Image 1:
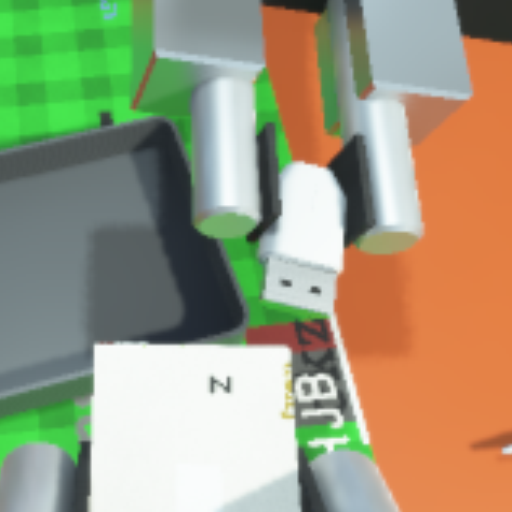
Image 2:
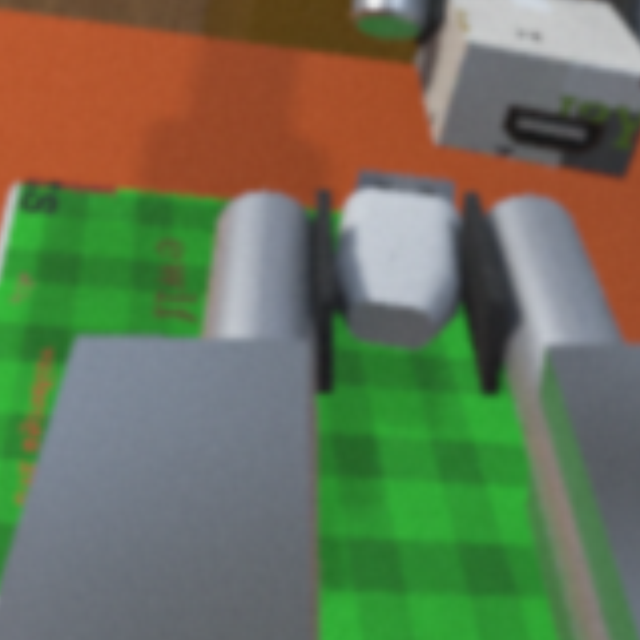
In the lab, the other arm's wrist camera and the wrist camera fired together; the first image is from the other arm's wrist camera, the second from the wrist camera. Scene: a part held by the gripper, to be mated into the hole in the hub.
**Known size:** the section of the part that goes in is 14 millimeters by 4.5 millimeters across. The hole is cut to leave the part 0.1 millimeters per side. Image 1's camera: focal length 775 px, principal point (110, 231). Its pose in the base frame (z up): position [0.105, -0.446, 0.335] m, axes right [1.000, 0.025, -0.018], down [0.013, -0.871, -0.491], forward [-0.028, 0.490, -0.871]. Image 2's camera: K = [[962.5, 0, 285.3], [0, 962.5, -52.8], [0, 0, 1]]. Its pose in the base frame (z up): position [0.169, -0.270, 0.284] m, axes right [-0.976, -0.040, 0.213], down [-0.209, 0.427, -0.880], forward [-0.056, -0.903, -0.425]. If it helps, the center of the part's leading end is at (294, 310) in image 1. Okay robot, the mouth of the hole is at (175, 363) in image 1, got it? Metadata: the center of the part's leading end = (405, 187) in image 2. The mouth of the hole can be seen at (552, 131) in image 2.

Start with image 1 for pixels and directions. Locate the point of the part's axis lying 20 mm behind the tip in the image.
(303, 218)
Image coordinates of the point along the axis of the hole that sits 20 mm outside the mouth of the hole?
(174, 260)
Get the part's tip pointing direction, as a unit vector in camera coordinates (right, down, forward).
[-0.19, 0.90, -0.39]
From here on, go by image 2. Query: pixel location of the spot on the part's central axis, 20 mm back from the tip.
(396, 269)
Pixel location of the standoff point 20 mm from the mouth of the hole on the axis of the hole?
(586, 205)
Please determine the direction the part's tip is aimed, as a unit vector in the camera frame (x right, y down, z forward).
[0.18, -0.29, 0.94]
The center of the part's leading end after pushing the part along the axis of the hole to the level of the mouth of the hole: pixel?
(398, 142)
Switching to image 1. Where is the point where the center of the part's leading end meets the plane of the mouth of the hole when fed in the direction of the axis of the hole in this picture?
(299, 375)
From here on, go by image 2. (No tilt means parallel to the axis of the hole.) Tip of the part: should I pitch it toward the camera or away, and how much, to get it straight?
Toward, 5°
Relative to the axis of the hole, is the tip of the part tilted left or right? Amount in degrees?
8° right
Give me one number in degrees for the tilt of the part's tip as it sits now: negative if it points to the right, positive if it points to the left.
-8°
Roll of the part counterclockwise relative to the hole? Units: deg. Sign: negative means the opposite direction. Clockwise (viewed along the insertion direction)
10
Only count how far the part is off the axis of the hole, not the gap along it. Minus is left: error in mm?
-24 mm
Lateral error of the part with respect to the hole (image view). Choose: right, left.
Left
